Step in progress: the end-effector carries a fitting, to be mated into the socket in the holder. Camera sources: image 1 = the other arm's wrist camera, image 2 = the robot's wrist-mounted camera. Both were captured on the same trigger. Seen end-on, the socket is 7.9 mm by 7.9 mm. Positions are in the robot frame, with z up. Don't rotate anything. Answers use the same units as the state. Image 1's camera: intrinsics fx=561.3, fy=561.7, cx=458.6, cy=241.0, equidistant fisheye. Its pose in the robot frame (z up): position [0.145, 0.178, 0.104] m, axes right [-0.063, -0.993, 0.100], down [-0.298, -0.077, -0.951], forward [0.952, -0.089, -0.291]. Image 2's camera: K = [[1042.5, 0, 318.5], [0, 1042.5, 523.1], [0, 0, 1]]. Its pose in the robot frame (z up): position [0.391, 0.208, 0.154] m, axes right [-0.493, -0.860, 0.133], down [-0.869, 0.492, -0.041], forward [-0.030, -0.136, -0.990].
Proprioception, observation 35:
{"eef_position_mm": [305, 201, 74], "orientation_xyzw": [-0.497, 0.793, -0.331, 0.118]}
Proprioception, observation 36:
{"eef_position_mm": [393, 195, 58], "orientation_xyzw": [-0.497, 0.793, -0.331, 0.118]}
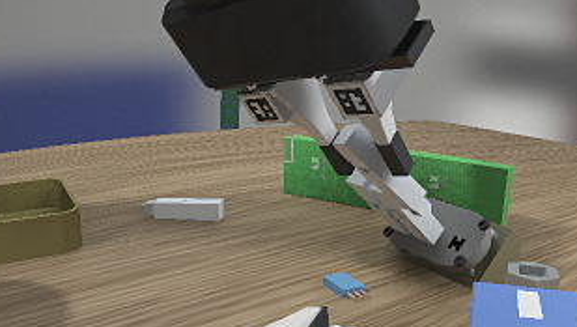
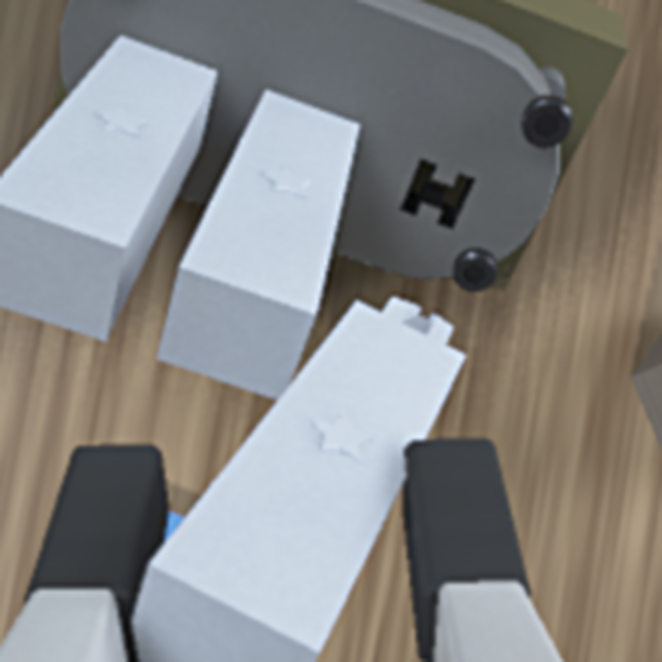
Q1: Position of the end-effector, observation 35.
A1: [305, 201, 74]

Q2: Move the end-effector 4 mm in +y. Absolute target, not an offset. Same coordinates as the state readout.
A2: [393, 199, 58]
